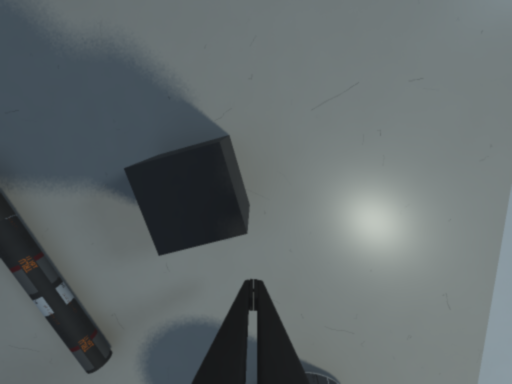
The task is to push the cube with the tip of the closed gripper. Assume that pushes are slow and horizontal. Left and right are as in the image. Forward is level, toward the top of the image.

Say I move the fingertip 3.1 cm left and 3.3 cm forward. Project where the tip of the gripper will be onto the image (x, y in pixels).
(182, 217)

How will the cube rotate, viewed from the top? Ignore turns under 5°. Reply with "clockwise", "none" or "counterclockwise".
clockwise
